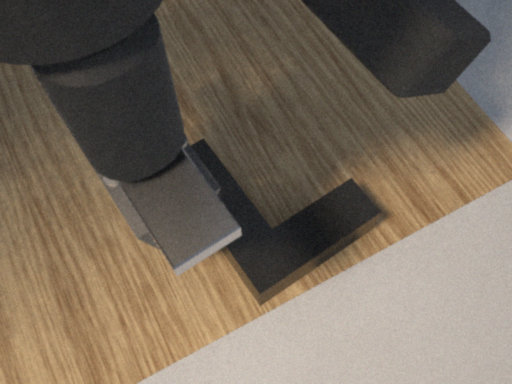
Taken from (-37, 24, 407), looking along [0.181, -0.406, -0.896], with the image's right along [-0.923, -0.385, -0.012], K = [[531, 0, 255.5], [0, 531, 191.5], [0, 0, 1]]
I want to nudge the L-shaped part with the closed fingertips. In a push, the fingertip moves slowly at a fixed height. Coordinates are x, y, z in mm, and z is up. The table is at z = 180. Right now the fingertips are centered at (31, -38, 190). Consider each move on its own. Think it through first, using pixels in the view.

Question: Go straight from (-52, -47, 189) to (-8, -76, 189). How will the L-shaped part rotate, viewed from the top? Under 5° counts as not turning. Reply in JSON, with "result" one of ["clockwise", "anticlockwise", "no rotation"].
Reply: Center of mass: (264, 222)
Path: (359, 294) to (287, 202)
Looking along the push, its line passes 14 mm right of the center of mass.
Pushing on the right turns it counterclockwise.
Answer: {"result": "anticlockwise"}

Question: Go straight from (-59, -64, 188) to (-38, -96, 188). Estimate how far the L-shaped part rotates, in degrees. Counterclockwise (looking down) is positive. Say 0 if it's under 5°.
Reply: Center of mass: (264, 222)
Path: (388, 265) to (362, 187)
Looking along the push, its line passes 48 mm right of the center of mass.
Pushing on the right turns it counterclockwise.
Answer: 26

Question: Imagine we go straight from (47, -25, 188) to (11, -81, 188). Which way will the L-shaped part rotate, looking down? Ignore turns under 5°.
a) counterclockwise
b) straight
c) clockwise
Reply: Center of mass: (264, 222)
Path: (126, 257) to (252, 179)
Looking along the push, its line passes 21 mm left of the center of mass.
Pushing on the left turns it clockwise.
Answer: c

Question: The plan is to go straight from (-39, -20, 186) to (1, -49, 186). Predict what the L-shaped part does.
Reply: Center of mass: (264, 222)
Path: (308, 347) to (245, 249)
Looking along the push, its line passes 13 mm left of the center of mass.
Pushing on the left turns it clockwise.
Answer: It slides, and turns clockwise by about 25° (seen from above).
